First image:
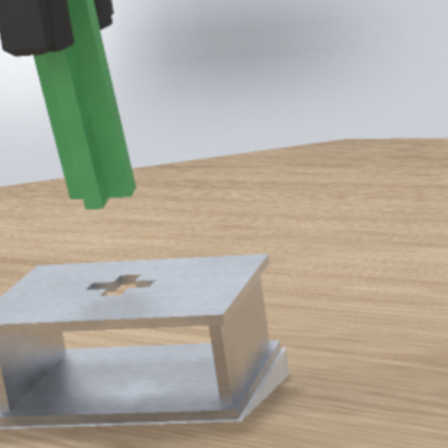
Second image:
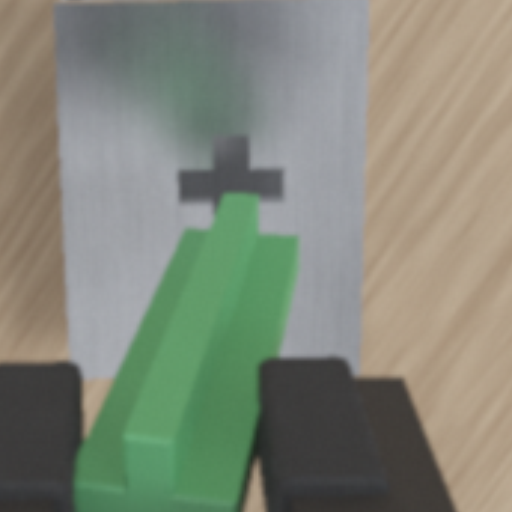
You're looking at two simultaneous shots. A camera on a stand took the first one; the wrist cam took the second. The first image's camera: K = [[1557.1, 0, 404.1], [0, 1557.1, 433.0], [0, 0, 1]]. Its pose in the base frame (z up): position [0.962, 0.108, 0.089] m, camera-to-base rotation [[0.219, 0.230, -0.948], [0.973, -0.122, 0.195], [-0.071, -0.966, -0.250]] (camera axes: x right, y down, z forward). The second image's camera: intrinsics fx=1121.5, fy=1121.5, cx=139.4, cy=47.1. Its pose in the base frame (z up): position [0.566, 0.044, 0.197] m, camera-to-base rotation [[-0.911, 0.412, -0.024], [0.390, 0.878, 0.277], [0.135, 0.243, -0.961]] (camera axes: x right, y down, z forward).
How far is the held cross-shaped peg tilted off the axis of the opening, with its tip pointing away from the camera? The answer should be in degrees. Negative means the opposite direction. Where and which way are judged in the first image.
12
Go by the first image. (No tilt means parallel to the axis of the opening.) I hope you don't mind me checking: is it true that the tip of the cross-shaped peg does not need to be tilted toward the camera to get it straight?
No
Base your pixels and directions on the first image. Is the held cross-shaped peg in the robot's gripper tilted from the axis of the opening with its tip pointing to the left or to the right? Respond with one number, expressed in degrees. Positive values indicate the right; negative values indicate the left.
4
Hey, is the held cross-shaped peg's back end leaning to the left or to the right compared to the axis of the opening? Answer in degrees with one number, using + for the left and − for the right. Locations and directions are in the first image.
4
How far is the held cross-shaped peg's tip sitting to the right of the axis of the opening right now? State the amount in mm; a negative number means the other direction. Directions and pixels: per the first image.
0
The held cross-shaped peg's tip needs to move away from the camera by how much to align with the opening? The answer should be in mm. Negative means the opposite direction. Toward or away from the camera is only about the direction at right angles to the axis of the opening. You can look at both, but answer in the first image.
0
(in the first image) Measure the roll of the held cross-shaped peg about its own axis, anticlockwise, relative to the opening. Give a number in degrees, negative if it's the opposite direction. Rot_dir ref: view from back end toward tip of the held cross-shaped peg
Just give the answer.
0
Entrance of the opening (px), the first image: [120, 284]
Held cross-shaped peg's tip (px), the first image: [103, 194]
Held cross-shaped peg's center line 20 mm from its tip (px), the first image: [85, 121]
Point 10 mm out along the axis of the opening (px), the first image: [114, 247]
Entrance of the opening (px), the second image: [231, 186]
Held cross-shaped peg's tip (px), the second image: [242, 246]
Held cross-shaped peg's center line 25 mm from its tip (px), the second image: [211, 335]
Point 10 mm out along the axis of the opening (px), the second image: [235, 210]
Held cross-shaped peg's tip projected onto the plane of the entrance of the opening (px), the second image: [231, 184]
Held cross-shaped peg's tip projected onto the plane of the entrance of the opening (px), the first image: [119, 285]
